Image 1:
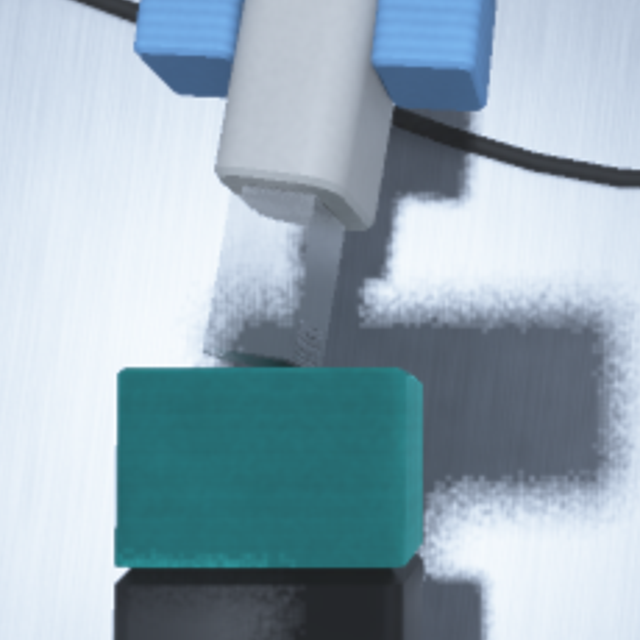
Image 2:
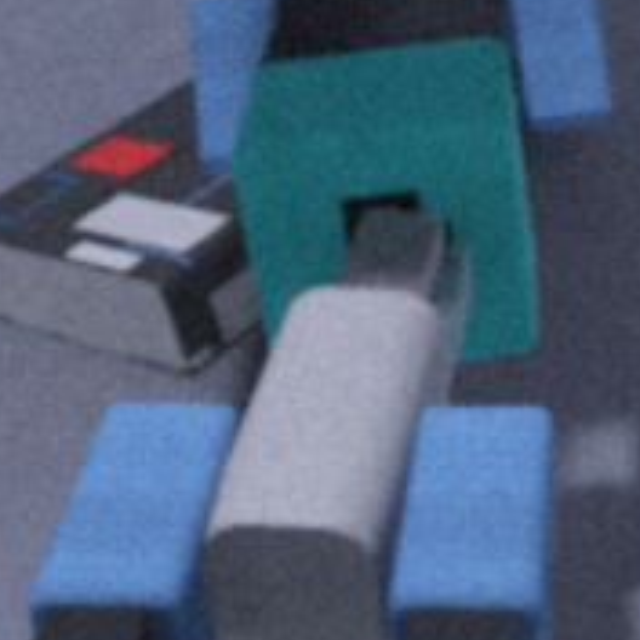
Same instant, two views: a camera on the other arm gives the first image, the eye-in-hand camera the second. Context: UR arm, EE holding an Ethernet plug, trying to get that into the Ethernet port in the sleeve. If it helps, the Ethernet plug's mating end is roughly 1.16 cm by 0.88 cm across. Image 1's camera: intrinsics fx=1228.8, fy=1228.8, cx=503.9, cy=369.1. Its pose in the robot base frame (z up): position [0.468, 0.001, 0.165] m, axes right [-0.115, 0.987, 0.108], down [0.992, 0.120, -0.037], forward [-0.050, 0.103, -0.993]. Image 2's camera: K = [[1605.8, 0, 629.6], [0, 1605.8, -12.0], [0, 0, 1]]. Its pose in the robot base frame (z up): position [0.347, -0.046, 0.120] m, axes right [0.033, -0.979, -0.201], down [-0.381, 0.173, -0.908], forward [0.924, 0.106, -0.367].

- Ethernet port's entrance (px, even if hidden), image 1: [284, 374]
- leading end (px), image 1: [269, 364]
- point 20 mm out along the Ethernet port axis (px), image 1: [287, 155]
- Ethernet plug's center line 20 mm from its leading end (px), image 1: [305, 153]
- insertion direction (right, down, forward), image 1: [0.00, 1.00, -0.05]
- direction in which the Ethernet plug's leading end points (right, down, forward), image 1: [-0.15, 0.98, -0.11]
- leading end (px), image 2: [408, 265]
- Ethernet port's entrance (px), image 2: [388, 253]
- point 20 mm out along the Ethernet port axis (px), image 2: [373, 394]
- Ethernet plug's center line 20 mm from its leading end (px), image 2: [358, 424]
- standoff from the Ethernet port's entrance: 0.9 mm
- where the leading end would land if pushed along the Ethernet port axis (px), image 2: [408, 259]
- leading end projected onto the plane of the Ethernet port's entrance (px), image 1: [269, 375]
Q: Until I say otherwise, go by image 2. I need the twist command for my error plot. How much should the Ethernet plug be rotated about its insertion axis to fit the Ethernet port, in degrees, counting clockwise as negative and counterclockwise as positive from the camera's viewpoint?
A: 6°
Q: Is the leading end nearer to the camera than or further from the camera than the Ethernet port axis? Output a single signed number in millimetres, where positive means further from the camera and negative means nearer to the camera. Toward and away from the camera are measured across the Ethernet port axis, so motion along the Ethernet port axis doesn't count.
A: 0.4
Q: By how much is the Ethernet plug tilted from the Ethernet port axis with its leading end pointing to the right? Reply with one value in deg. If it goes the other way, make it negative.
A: 8
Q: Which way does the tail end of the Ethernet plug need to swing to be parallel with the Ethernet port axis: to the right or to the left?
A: right
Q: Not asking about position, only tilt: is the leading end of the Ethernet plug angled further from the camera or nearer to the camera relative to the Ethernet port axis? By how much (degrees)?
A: nearer, 5°
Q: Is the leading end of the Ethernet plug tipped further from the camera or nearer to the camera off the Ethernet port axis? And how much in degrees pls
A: nearer, 5°
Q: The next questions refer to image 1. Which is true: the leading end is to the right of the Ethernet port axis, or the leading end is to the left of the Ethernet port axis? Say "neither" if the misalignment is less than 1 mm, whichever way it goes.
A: left
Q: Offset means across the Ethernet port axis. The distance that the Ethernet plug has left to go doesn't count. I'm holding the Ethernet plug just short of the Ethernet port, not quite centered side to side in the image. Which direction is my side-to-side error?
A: Leftward.
